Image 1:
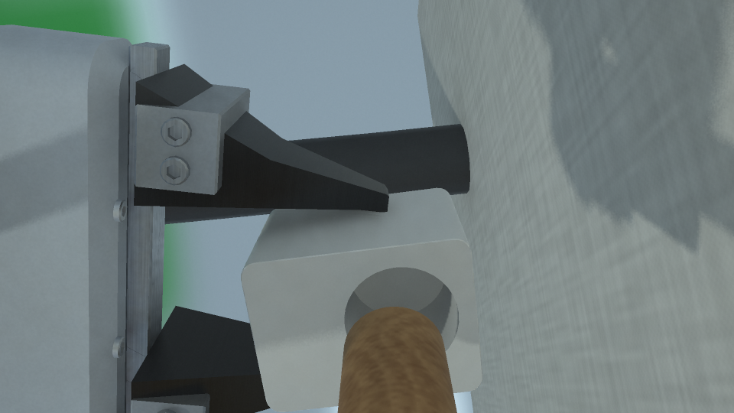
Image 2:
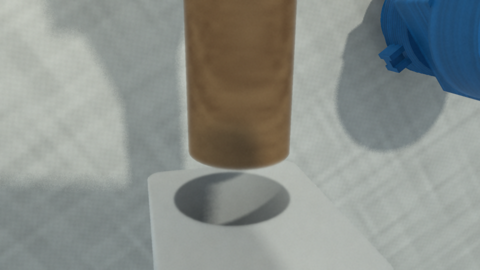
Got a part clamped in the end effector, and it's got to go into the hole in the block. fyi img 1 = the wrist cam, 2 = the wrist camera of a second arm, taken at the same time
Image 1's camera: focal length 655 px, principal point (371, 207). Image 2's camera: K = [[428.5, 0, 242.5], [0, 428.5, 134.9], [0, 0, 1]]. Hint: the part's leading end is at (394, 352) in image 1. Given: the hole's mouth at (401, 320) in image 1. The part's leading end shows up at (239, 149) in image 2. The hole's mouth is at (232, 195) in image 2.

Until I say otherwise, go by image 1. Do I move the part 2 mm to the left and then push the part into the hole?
No. That move goes the wrong way. Shift the part 2 mm to the right. Then slide it straight in.
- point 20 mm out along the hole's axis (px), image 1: (405, 371)
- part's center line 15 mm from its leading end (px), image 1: (396, 396)
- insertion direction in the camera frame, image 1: [0.00, -0.30, 0.95]
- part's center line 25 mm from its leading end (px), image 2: (240, 17)
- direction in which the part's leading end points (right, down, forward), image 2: [-0.01, 0.94, 0.33]
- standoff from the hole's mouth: 11 mm
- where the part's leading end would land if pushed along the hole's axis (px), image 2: (238, 199)
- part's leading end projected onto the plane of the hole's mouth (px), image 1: (392, 325)
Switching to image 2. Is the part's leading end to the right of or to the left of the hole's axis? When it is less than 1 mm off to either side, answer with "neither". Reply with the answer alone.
right
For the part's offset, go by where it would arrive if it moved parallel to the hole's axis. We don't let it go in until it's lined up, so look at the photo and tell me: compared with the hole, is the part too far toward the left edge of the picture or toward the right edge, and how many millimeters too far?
Toward the right edge, 1 mm
